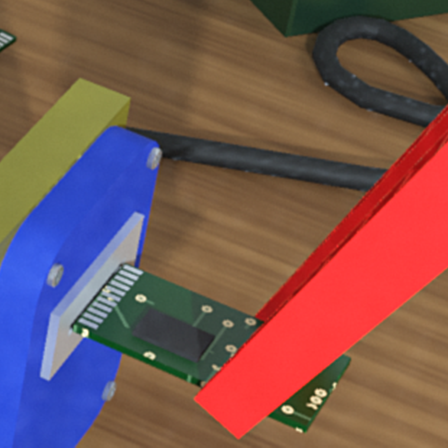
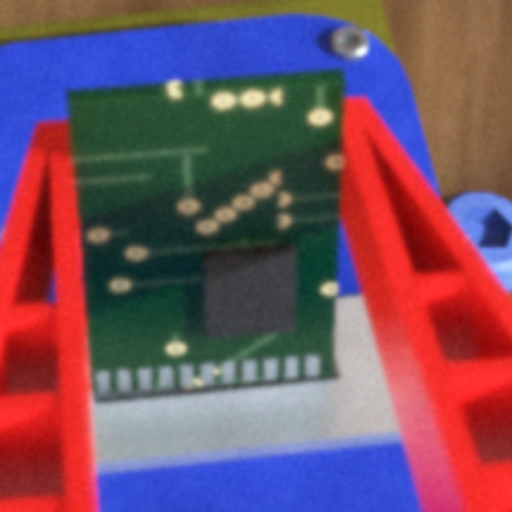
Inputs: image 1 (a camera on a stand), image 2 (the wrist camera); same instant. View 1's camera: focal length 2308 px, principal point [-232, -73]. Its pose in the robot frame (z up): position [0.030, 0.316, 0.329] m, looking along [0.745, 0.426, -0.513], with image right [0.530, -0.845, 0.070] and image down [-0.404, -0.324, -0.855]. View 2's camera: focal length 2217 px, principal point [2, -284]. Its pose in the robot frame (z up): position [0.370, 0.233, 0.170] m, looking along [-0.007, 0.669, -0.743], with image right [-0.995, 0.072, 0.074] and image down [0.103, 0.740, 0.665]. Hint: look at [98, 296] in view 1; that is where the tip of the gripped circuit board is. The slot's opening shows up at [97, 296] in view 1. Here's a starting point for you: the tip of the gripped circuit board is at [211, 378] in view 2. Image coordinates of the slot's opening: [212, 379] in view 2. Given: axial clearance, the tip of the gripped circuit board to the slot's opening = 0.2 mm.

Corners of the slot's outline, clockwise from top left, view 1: [124, 259], [123, 267], [69, 333], [70, 325]
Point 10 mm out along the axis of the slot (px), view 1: [146, 317]
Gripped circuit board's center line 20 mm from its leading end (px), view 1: [198, 338]
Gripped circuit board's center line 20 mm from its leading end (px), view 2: [209, 259]
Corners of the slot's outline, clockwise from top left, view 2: [90, 383], [331, 357], [335, 375], [92, 401]
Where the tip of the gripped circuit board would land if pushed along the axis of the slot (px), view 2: [211, 379]
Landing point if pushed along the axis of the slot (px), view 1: [97, 295]
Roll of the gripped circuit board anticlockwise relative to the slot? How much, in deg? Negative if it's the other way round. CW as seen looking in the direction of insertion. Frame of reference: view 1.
-2
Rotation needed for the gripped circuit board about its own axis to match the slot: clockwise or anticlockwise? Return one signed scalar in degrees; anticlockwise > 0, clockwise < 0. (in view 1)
2
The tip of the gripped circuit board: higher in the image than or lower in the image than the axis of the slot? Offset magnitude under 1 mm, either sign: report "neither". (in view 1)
neither
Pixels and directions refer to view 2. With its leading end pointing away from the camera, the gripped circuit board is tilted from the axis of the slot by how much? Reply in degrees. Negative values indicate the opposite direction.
0
